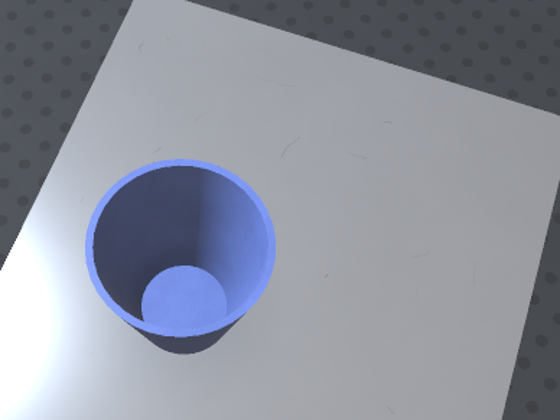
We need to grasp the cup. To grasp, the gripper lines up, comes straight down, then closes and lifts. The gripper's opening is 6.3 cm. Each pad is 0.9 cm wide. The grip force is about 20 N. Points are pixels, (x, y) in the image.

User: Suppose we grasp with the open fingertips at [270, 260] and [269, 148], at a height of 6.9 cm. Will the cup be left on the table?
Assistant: Yes
